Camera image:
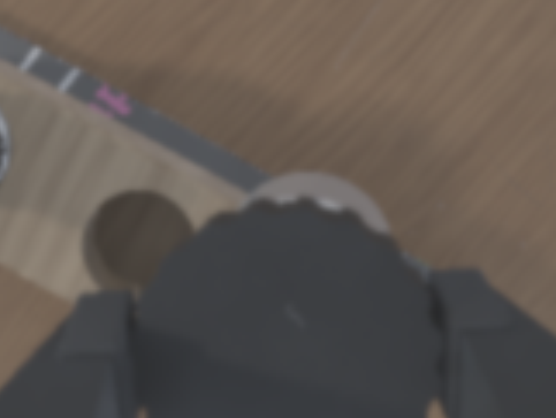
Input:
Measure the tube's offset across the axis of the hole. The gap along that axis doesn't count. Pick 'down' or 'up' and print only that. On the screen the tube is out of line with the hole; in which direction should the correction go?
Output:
down
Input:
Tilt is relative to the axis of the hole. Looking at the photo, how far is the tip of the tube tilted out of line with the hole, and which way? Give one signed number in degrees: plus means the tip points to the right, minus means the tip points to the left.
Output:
8°
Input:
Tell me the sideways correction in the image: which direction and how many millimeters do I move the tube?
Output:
Left, 32.7 mm
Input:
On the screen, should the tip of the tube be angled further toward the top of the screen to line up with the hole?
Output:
No
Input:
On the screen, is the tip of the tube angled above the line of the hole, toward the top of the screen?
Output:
Yes
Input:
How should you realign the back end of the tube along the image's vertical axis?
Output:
Tilt it up
